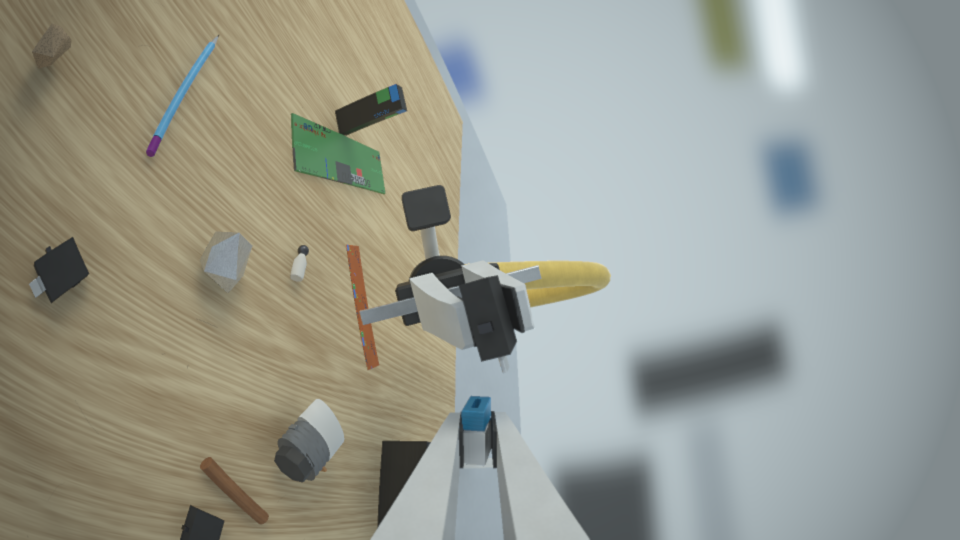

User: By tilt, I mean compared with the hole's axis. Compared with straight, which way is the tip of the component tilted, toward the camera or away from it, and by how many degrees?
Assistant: Toward the camera, 6°
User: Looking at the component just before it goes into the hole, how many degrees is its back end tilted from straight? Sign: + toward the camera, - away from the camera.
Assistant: -6°
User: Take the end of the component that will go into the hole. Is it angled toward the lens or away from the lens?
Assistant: Toward the lens
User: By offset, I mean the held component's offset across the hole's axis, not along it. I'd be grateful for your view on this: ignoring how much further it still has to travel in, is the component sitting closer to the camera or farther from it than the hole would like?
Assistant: closer
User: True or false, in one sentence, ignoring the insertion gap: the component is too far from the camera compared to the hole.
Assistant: False, it is not too far from the camera.
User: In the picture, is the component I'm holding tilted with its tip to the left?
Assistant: No
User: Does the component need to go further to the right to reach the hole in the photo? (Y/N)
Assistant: N
